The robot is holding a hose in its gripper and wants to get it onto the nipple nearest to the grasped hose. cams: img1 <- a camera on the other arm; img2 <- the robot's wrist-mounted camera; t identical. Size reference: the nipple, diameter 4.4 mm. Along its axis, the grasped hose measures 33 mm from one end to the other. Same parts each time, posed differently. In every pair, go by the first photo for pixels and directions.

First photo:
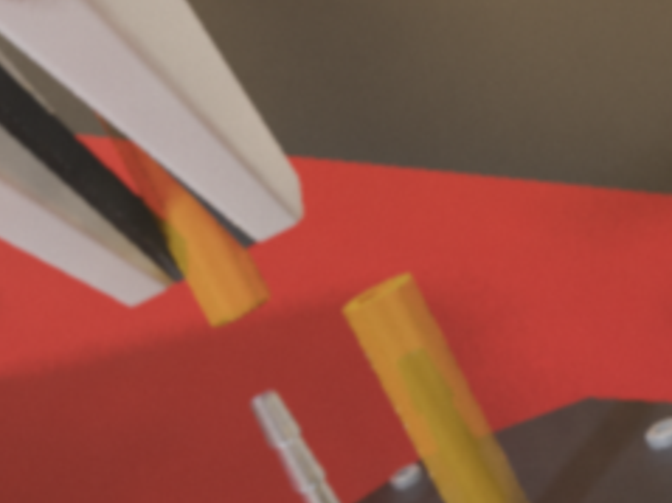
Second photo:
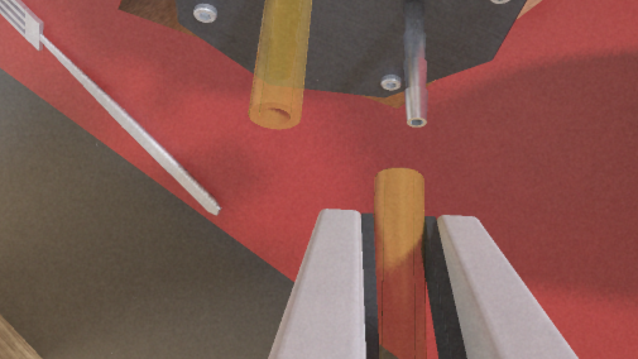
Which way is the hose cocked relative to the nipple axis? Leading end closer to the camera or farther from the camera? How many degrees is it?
0 degrees
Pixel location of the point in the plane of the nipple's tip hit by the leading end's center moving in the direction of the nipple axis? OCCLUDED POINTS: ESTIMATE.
x=283, y=386
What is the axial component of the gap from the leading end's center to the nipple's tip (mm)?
10.3 mm

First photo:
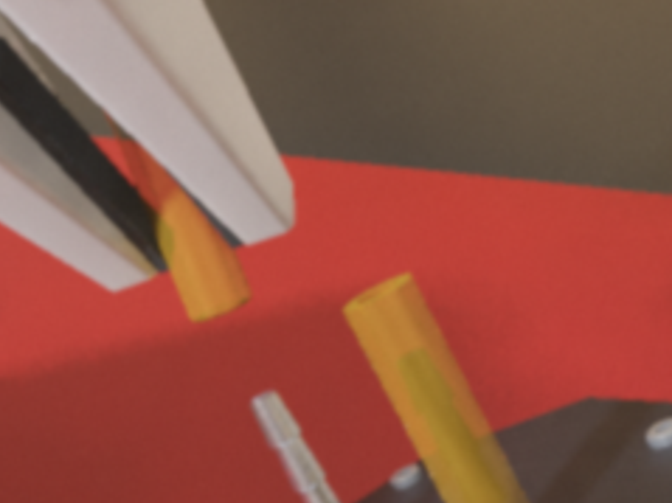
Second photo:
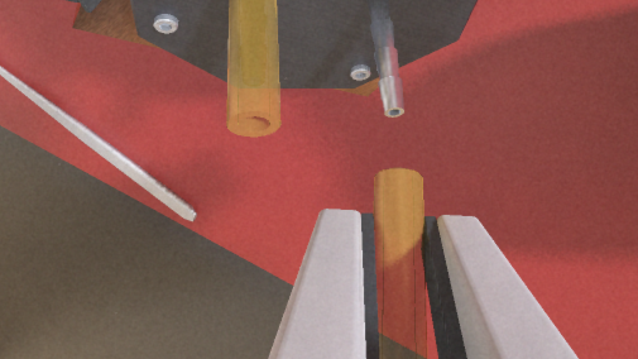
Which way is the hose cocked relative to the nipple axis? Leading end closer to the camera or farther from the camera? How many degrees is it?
farther, 3 degrees
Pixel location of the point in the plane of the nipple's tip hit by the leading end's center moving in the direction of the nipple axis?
x=269, y=392
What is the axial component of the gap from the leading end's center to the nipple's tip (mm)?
11.6 mm

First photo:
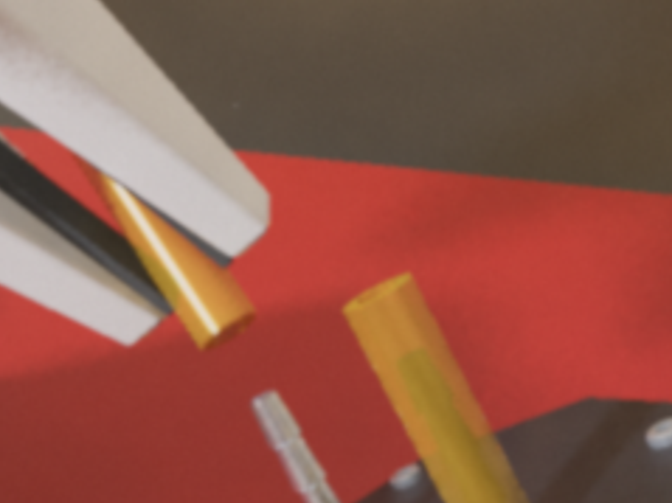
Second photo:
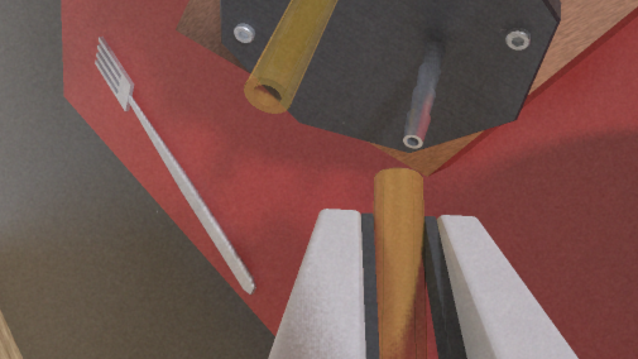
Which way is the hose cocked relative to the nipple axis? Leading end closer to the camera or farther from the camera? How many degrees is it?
closer, 18 degrees
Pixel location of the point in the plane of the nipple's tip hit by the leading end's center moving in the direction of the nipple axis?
x=265, y=396
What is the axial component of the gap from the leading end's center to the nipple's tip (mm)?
8.9 mm
